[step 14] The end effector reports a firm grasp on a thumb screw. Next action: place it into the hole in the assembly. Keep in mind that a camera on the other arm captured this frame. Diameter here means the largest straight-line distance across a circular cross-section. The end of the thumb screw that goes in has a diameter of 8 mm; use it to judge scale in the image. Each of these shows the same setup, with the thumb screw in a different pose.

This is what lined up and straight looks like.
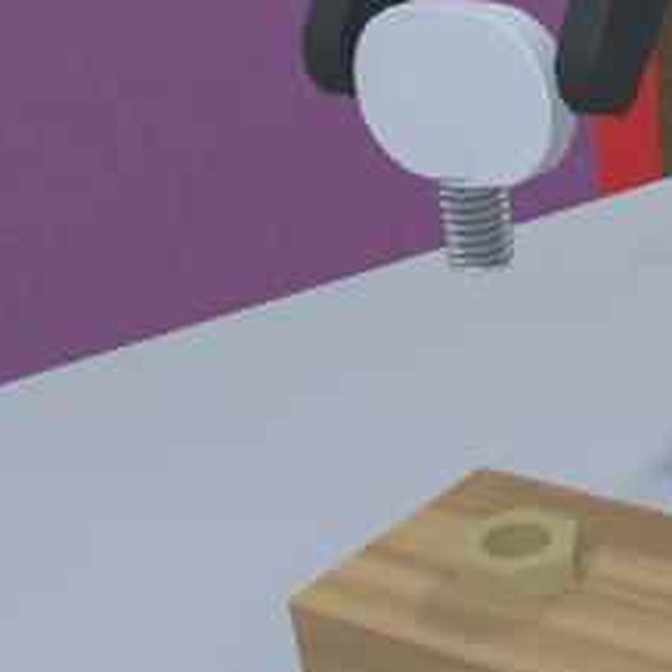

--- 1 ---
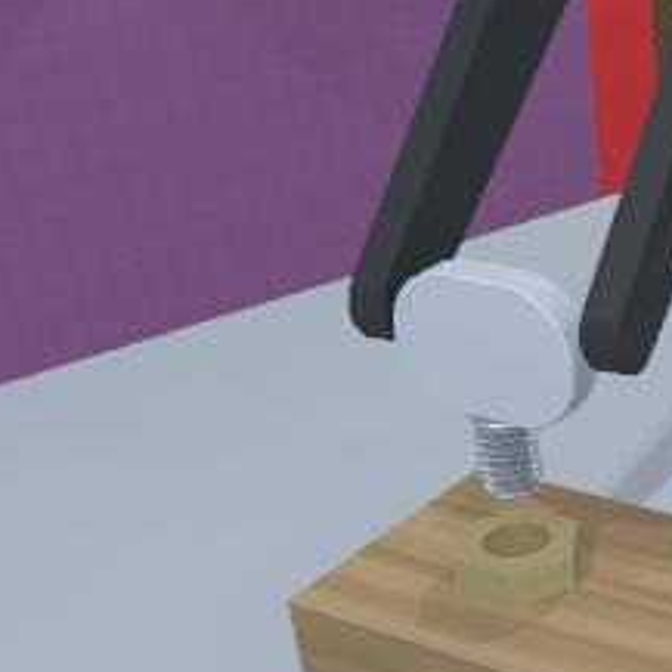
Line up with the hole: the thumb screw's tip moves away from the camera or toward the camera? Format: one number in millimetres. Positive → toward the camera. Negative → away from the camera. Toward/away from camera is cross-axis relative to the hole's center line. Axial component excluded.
1.4

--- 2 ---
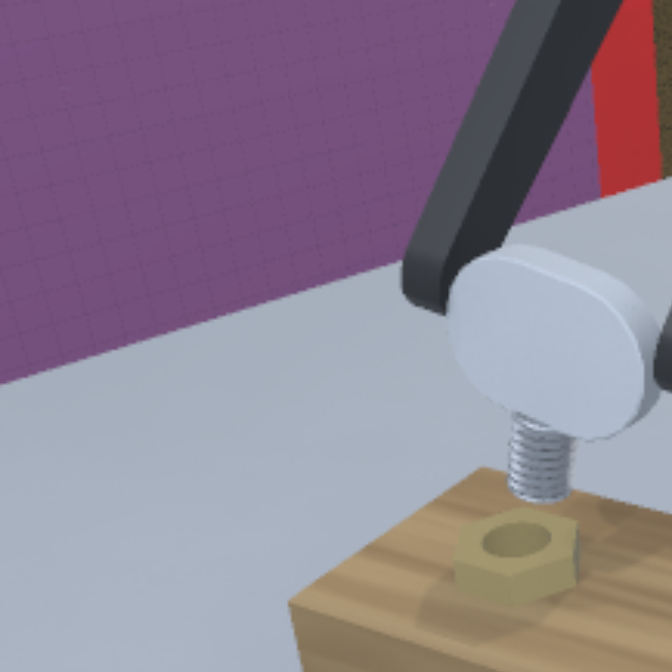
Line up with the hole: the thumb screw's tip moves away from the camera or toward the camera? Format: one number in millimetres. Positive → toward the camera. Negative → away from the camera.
-8.9

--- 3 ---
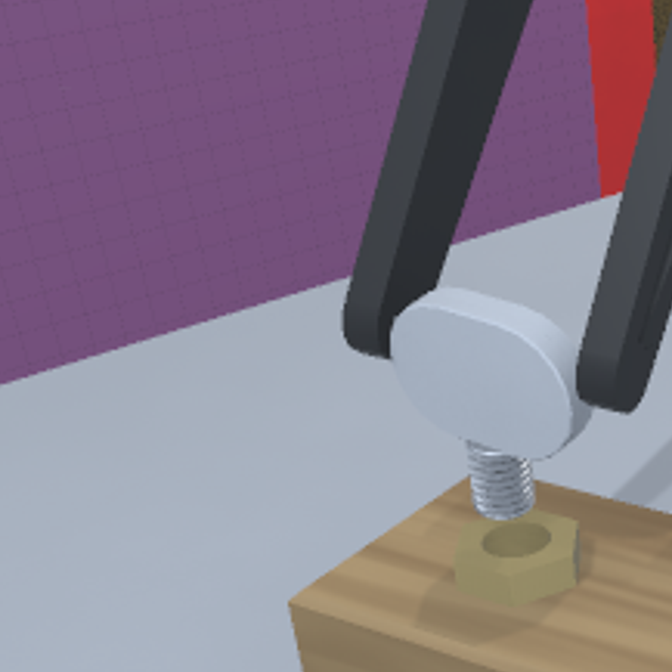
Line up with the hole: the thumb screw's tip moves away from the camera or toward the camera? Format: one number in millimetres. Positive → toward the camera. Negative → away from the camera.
2.7

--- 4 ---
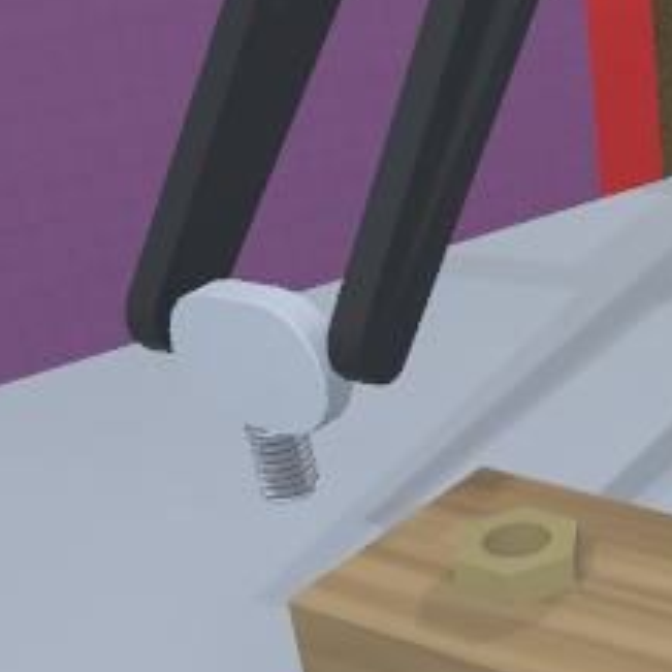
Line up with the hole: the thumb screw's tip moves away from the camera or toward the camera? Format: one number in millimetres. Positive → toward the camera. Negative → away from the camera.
20.1

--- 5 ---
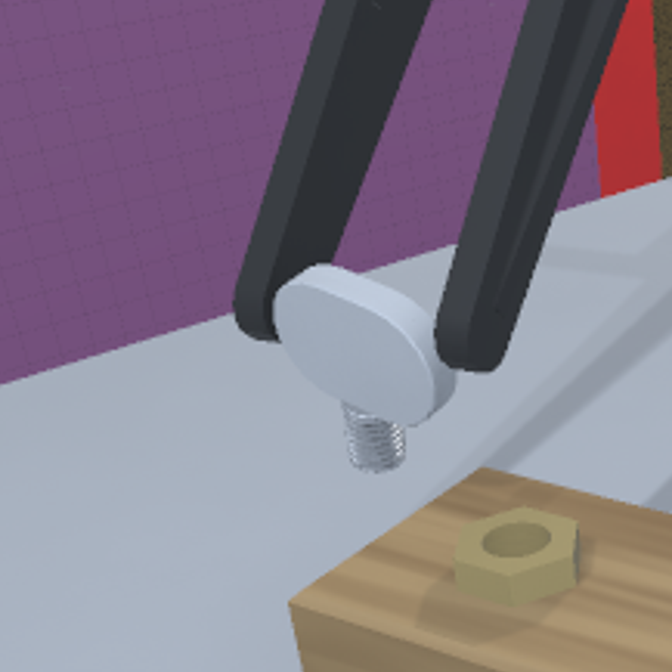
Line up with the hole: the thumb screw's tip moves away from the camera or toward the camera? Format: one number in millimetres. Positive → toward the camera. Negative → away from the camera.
26.9

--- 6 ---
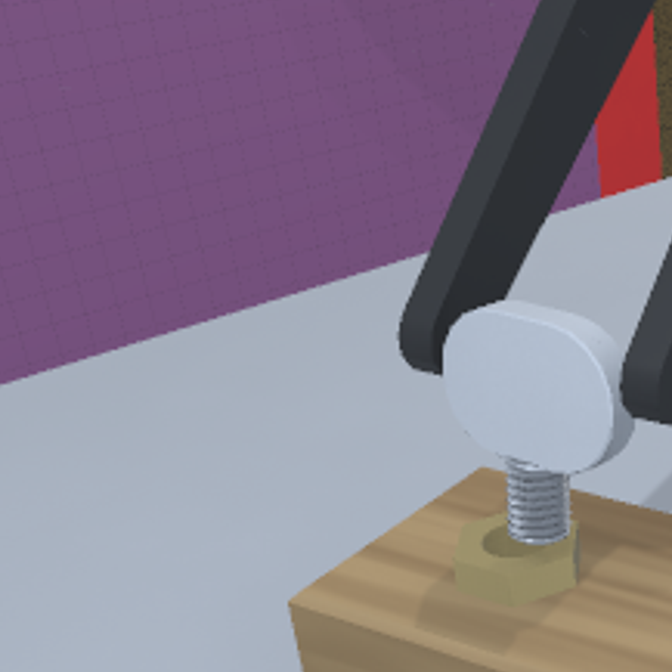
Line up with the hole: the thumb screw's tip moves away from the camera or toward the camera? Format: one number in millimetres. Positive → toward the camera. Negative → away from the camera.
-3.0

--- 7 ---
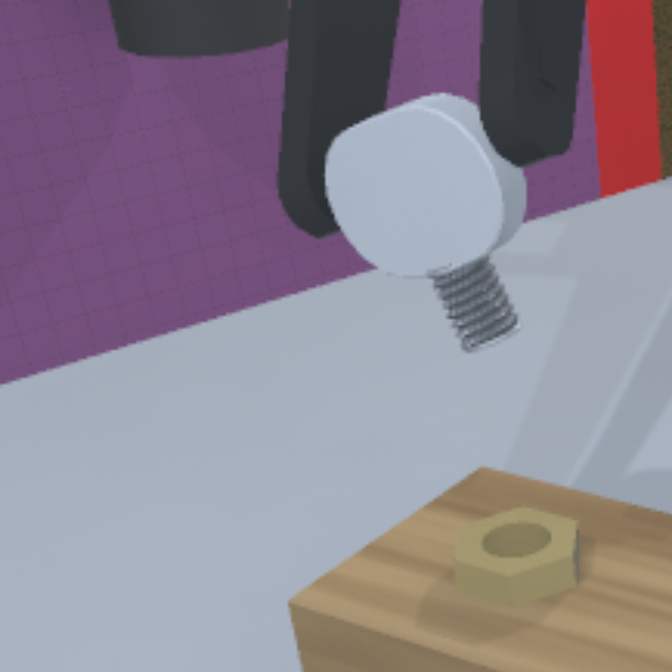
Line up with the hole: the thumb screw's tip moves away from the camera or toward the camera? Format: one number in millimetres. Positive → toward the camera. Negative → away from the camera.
2.9
